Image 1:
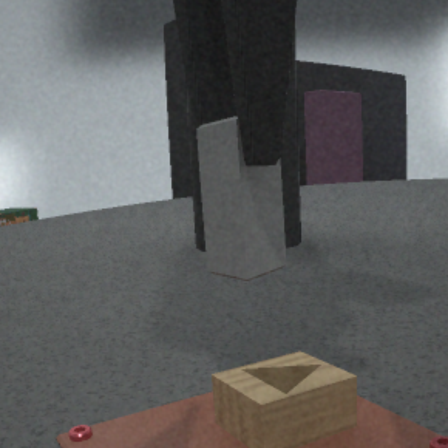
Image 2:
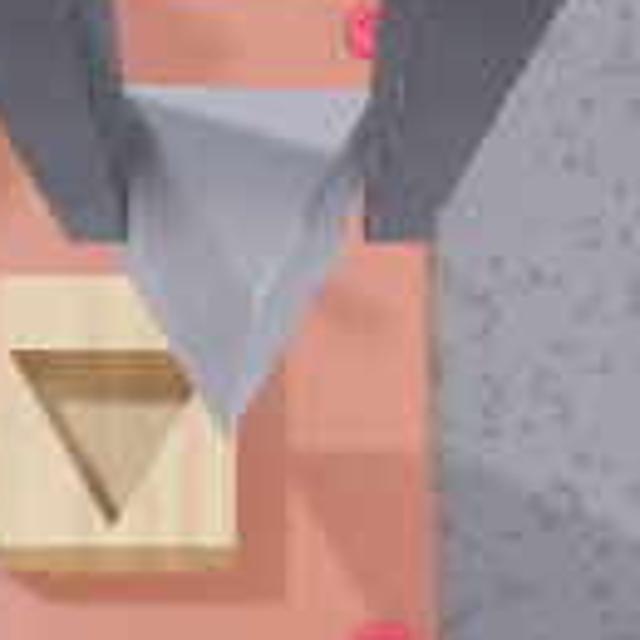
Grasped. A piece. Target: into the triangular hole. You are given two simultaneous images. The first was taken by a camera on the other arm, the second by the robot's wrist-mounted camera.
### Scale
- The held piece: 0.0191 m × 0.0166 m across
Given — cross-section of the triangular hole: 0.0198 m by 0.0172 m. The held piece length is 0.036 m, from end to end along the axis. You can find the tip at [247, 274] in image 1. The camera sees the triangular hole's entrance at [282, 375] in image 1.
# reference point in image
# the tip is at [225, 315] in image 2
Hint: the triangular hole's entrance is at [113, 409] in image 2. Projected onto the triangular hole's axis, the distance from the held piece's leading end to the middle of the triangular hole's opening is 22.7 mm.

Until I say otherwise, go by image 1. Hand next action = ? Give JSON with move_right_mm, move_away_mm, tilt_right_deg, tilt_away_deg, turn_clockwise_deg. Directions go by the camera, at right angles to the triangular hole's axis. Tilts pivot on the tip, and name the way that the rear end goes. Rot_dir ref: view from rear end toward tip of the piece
{"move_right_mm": 7.1, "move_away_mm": -7.5, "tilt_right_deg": 1, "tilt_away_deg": -2, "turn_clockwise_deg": 0}
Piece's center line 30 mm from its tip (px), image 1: [238, 145]
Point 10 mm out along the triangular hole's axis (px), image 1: [281, 334]
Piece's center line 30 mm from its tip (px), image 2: [246, 190]
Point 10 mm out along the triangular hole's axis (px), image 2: [109, 380]
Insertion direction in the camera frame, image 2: [-0.02, 0.26, 0.97]
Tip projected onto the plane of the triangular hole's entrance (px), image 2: [222, 387]
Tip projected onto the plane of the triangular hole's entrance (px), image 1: [252, 365]
